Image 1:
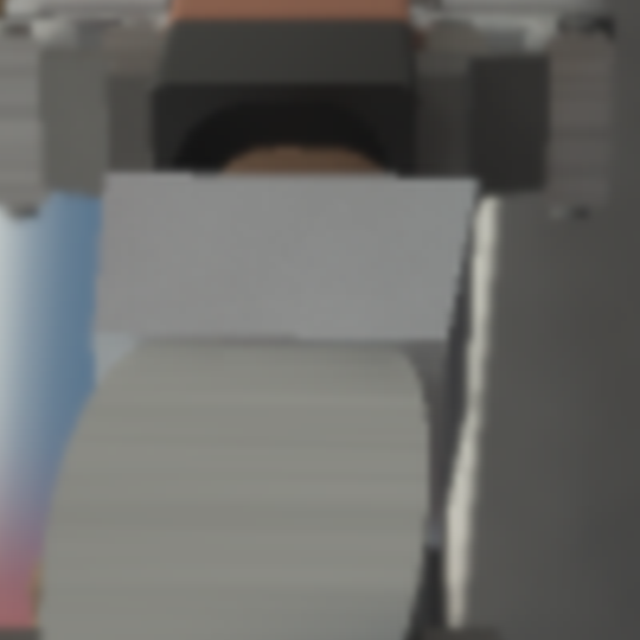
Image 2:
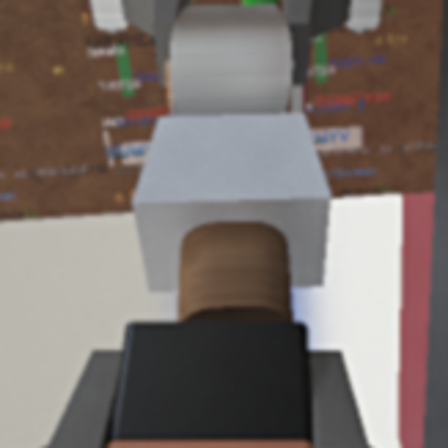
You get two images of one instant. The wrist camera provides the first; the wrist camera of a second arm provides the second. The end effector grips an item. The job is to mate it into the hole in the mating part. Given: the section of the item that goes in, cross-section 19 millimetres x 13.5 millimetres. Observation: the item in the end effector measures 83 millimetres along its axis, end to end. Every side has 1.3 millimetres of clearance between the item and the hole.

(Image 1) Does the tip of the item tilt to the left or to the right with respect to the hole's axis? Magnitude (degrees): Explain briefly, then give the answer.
Tip at (305, 208)
50 mm back along its center line: (264, 496)
If it were straight, that would be at (290, 495)
The difference has a component of 25.1 px to the left
At about 13.19 px/mm, that's 25.1 / 13.19 = 1.9 mm
Its tail end leans asin(1.9 / 50) = 2° that way, so its tip points to the right
Answer: Right, 2°
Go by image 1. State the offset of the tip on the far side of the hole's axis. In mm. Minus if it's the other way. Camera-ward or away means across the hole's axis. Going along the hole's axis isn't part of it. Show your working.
Image 1: tip at (305, 208), hole at (285, 182)
Image 2: tip at (235, 330), hole at (219, 362)
Let g be the gap along the axis, d the offset away from image 1's camera, and s the offset to the right in image 1
s ≈ 2.2 mm
In image 1 it looks 2.4 mm out along the axis: 0.42 g + 0.91 d - 0.01 s = 2.4
In image 2 it looks 5.1 mm out along the axis: 0.83 g + 0.55 d + 0.08 s = 5.1
Solving: g = 6.0 mm, d = -0.1 mm
Answer: -0.1
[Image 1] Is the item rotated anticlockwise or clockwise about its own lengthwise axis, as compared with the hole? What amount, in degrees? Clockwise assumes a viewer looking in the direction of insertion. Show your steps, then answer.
Across its tip, its midline runs from (216, 206) to (395, 209)
Matched to the hole, that would run from (216, 206) to (395, 209)
So it's rolled about 0°
Answer: 0°
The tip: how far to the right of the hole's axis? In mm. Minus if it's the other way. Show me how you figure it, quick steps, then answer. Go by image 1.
Tip at (305, 208), hole at (285, 182)
Gap along the axis ≈ 6.1 mm
Pushed straight in, it lands at (306, 182)
Its miss has a component of 21.9 px to the right
Scale that way ≈ 9.78 px/mm
Offset = 21.9 / 9.78 = 2.2 mm
Answer: 2.2
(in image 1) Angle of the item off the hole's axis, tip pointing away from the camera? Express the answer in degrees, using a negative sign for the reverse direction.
0
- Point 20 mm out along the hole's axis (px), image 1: (277, 273)
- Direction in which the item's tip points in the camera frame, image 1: [0.04, -0.51, 0.86]
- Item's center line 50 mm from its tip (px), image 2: (233, 130)
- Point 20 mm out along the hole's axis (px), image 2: (224, 264)
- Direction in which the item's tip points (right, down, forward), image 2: [0.04, 0.74, -0.67]
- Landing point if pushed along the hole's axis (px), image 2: (234, 362)
